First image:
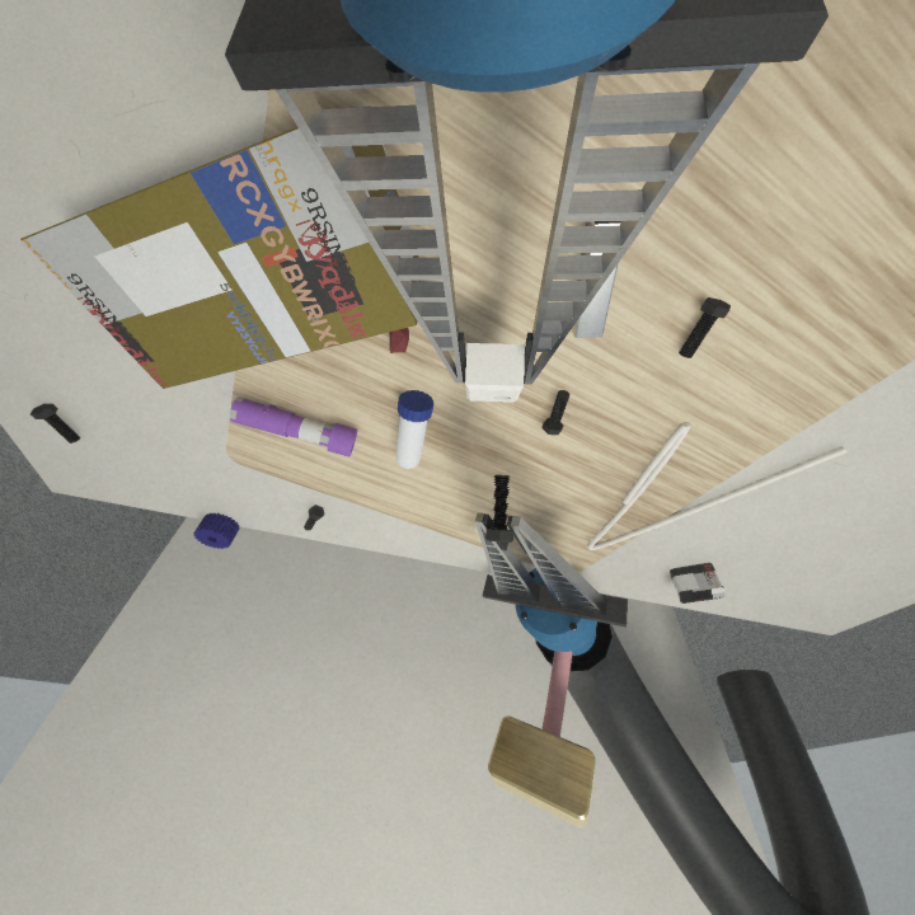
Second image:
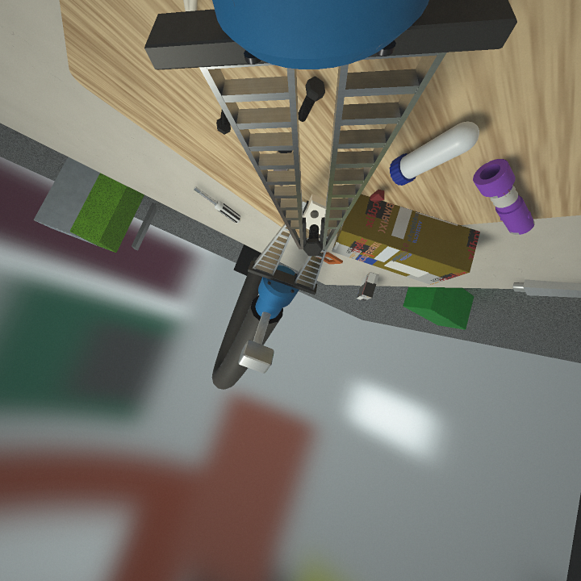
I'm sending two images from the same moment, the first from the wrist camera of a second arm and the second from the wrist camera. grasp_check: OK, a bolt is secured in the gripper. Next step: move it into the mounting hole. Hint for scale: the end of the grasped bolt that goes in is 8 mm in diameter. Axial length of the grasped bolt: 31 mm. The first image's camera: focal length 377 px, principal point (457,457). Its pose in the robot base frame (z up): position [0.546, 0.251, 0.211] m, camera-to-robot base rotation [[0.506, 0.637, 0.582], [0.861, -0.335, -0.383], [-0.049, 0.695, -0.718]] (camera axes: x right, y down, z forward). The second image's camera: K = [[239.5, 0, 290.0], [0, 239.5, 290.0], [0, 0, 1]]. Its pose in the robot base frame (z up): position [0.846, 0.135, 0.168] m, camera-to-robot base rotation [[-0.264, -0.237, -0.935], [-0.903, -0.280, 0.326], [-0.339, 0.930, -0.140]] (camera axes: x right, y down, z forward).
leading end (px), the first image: (502,475)
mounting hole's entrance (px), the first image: (502,398)
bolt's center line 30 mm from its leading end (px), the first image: (499,539)
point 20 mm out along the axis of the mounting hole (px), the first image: (500,439)
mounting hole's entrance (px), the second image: (314,214)
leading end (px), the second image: (314,228)
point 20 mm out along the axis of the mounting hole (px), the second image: (314,223)
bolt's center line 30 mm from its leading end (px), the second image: (313,249)
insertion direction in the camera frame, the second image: [0.08, -0.65, 0.76]
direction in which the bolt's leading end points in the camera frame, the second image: [0.10, -0.70, 0.71]
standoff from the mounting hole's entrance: 37.0 mm
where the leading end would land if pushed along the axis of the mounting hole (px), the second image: (314,210)
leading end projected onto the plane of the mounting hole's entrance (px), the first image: (505,399)
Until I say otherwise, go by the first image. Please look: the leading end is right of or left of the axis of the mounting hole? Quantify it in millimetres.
right, 1.4 mm
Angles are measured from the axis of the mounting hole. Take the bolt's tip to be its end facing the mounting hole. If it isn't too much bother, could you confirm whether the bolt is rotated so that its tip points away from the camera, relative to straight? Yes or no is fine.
Yes
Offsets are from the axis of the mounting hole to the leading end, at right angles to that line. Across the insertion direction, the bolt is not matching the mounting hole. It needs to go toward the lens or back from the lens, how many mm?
Toward the lens, 3.2 mm.
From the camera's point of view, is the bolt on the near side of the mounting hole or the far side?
The far side.
